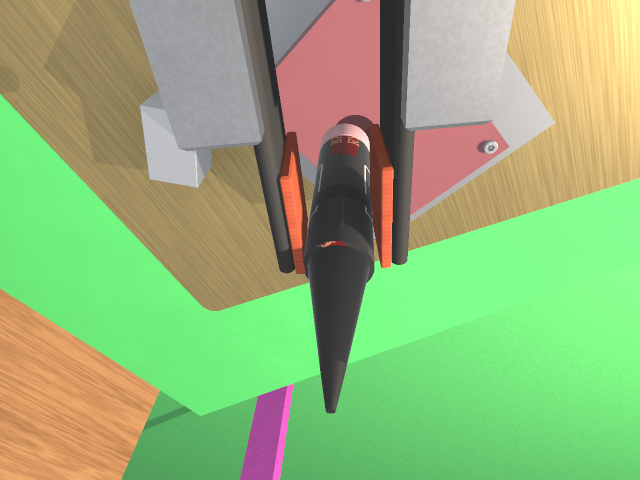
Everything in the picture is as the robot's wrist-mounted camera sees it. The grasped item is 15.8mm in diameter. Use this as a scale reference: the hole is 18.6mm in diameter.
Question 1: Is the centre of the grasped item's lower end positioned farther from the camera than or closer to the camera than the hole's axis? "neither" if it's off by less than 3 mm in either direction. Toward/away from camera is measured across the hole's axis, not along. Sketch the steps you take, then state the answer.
Leading end at (345, 145), hole at (354, 136)
Gap along the axis ≈ 35.6 mm
Pushed straight in, it lands at (347, 107)
Its miss has a component of 29.8 px closer to the camera
Scale that way ≈ 2.41 px/mm
Offset = 29.8 / 2.41 = 12.4 mm
So: closer
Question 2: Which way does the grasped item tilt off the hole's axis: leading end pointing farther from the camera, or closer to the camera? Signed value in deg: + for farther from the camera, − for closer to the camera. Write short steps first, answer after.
If it were straight, the grasped item would be seen about 24° from end-on
It's seen about 28° from end-on
Its back end leans 28 - 24 = 4° farther from the camera, so its leading end points closer to the camera
So: -4
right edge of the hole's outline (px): (377, 137)
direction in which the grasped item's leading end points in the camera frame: [0.07, -0.67, 0.74]
